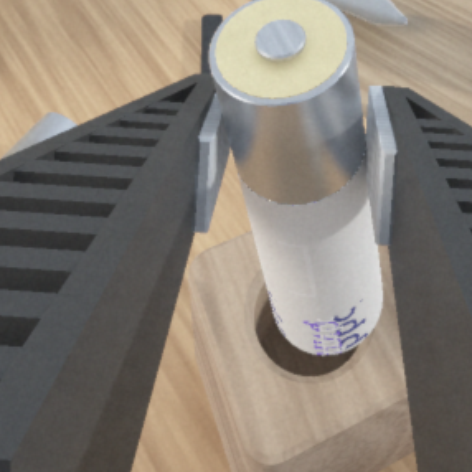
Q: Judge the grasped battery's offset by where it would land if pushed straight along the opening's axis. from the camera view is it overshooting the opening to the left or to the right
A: to the right

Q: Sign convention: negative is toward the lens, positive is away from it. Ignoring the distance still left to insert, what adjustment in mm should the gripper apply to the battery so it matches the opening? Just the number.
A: 3.3

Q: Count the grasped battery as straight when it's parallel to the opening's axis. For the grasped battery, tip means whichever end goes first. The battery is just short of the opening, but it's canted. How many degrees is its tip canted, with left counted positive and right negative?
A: -9°
